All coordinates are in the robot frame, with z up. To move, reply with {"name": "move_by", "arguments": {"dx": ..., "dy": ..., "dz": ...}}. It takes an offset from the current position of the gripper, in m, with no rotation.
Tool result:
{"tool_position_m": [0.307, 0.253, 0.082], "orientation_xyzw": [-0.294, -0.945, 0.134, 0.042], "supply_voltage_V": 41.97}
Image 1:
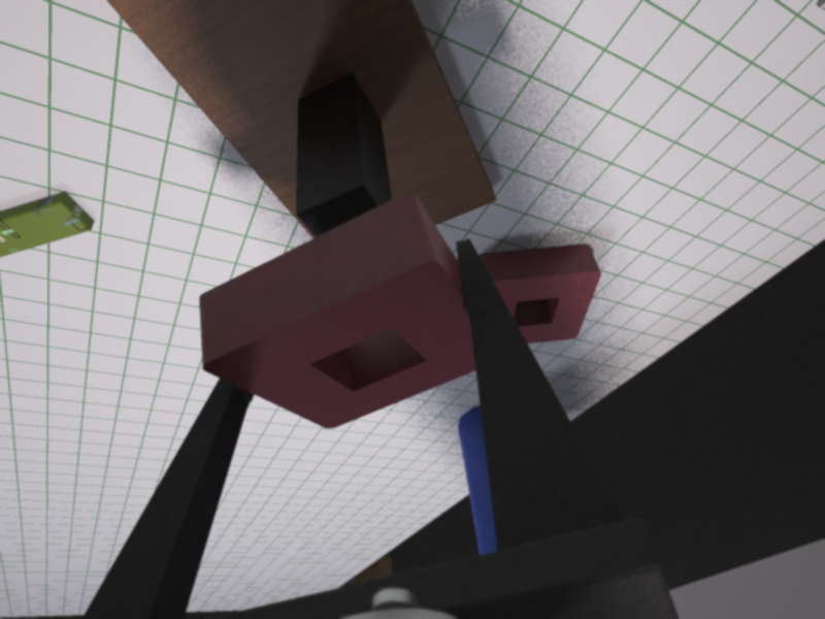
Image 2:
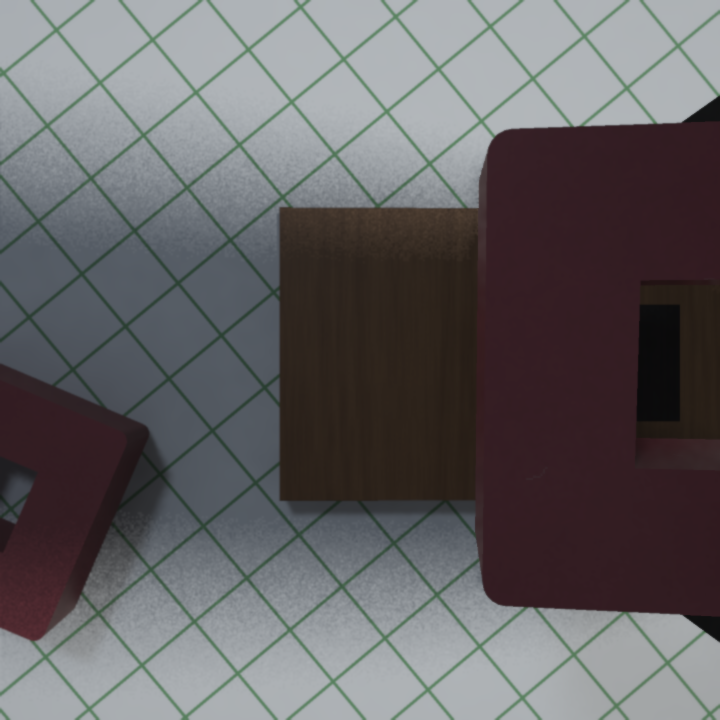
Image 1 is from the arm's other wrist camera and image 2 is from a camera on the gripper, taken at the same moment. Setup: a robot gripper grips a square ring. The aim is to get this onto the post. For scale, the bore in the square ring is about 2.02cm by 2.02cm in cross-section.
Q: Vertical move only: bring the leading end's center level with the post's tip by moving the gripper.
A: {"name": "move_by", "arguments": {"dx": 0.000, "dy": 0.000, "dz": -0.024}}
